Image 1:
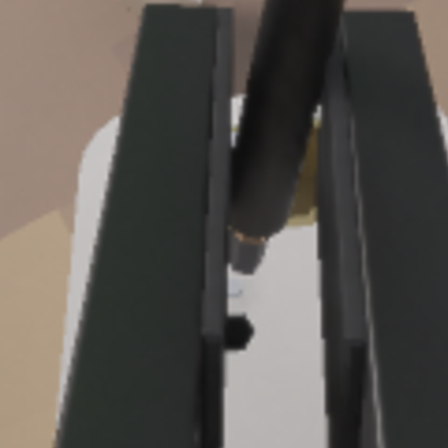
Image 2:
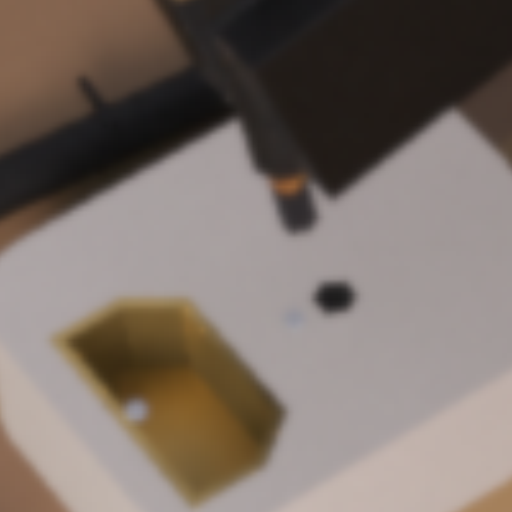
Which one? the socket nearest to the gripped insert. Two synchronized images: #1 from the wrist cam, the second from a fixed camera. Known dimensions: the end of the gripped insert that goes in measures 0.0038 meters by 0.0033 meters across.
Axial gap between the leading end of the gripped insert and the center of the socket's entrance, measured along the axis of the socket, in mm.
10.1 mm
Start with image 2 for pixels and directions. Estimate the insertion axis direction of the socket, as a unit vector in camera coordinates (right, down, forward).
[0.02, 0.64, 0.77]
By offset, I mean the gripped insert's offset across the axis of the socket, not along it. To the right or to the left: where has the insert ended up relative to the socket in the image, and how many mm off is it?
To the left, 2.7 mm
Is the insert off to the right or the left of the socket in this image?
The left
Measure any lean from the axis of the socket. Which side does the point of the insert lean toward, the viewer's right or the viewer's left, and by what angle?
The viewer's right, 9°
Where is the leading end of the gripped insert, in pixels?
(300, 223)
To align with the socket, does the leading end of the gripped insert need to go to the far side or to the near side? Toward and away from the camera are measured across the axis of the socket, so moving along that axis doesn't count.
Near side
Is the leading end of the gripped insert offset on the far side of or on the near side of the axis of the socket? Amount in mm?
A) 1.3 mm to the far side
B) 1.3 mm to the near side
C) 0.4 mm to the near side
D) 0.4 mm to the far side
A
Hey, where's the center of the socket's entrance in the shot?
(334, 297)
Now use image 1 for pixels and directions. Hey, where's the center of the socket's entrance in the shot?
(233, 332)
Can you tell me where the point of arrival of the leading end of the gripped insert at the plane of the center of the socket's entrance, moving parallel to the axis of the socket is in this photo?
(257, 315)
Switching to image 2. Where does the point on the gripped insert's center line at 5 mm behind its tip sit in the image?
(289, 183)
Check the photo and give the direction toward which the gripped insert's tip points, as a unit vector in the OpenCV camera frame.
[0.19, 0.78, 0.60]
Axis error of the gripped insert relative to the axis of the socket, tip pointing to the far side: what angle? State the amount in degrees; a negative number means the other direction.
-13
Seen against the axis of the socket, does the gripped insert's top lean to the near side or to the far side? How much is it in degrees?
Far side, 13°
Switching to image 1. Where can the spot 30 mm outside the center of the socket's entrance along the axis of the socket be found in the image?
(184, 151)
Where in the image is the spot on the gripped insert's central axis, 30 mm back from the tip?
(291, 56)
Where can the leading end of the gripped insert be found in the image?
(243, 259)
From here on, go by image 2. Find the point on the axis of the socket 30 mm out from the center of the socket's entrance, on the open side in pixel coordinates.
(317, 95)
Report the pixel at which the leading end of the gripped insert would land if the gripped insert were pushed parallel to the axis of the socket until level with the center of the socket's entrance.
(306, 289)
